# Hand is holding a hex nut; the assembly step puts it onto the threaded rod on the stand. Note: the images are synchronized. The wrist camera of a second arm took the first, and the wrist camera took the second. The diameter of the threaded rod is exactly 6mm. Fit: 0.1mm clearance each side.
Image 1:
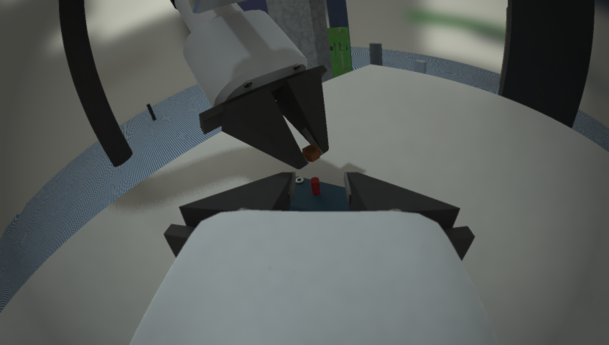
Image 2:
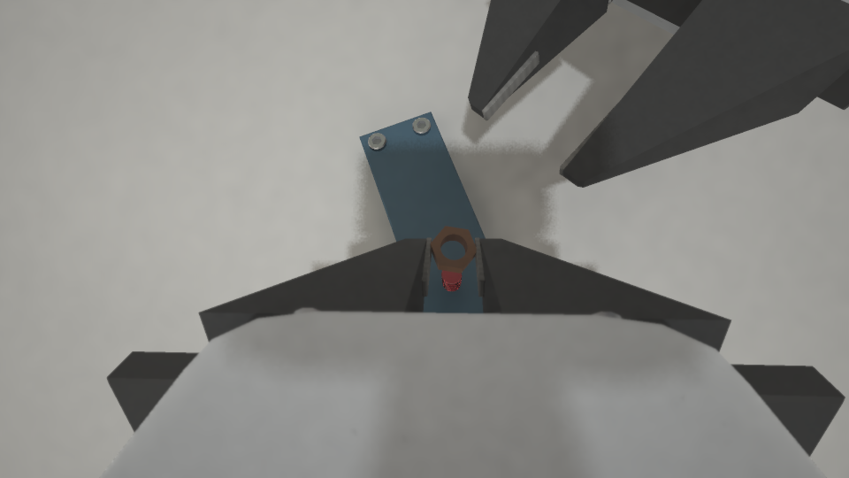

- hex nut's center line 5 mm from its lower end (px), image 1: x=310, y=150
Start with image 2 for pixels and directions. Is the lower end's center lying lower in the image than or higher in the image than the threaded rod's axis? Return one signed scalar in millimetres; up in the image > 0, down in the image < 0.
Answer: +1
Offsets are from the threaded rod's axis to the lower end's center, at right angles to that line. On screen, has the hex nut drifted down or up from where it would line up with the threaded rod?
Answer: Up
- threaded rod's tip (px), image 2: x=451, y=274
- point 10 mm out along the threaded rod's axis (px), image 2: x=451, y=265
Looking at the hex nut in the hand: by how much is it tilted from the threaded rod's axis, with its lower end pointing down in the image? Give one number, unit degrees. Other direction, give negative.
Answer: -0.1
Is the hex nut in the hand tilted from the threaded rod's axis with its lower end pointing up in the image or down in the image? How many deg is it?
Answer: up, 0.1°
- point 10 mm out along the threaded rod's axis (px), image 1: x=312, y=167
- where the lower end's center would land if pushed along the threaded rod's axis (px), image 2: x=452, y=270
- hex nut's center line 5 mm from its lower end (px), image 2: x=453, y=247
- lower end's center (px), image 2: x=452, y=252
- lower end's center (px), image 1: x=311, y=156
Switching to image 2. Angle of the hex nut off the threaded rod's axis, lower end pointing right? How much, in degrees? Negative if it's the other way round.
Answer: -3.4
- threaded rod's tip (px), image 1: x=314, y=179
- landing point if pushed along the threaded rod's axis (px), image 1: x=315, y=180
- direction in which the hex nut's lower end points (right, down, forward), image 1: [0.19, 0.73, 0.65]
